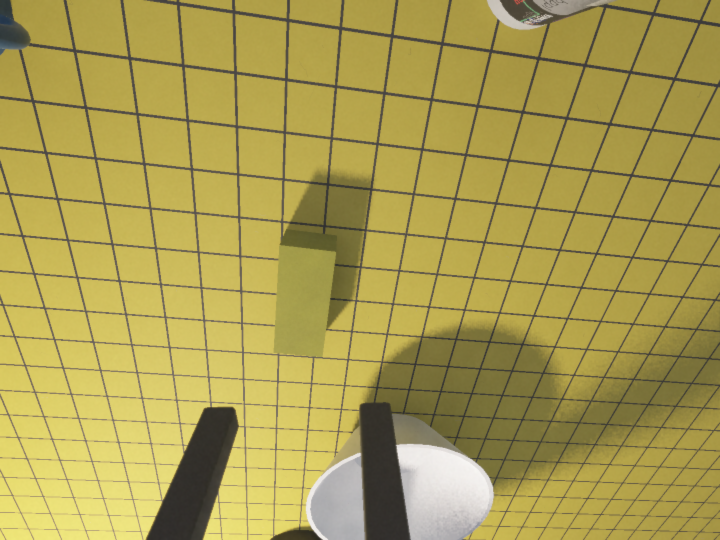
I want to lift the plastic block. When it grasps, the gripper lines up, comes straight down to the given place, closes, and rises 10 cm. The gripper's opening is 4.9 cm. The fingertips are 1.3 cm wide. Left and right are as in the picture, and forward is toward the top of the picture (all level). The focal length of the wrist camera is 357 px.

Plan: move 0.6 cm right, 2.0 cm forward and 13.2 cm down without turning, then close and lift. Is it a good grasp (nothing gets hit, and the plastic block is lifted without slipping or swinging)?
No.

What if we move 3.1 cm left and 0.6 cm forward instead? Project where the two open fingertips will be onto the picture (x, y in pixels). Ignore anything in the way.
[156, 406] and [281, 403]

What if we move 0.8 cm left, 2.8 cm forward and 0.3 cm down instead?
[209, 354] and [338, 351]

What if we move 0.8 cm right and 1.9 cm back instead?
[264, 445] and [378, 441]

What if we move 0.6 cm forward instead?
[236, 403] and [359, 400]

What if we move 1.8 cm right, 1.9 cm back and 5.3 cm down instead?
[301, 363] and [387, 361]

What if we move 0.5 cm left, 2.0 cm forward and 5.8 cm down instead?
[253, 299] and [346, 298]

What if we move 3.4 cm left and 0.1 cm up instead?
[153, 419] and [276, 415]
